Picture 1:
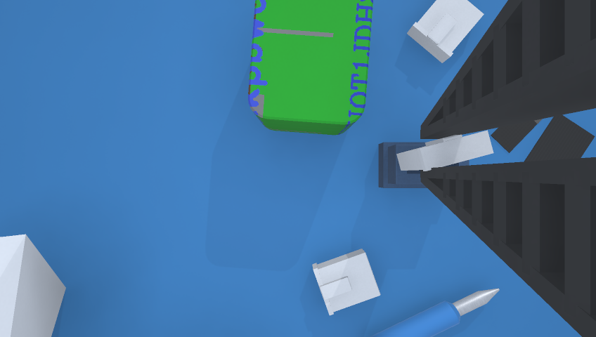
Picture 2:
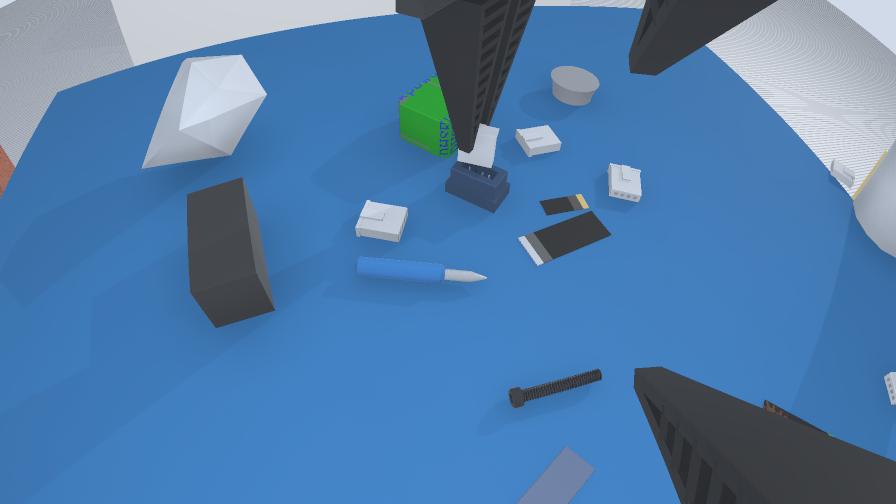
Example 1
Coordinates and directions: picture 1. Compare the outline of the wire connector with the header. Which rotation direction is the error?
Counterclockwise
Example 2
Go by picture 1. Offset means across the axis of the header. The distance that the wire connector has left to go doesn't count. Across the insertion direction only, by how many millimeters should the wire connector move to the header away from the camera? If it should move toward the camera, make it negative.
+4.1 mm
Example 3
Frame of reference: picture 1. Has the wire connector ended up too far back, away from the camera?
No
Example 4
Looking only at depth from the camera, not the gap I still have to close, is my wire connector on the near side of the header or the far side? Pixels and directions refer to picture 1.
It's on the near side.
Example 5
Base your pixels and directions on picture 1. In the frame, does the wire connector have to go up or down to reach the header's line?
It has to go down in the frame.
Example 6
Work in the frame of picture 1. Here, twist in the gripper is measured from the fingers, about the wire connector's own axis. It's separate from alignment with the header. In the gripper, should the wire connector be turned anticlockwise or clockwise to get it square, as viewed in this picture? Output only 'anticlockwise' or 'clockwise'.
clockwise
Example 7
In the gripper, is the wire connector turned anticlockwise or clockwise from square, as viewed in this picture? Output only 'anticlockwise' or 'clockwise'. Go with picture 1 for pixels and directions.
anticlockwise
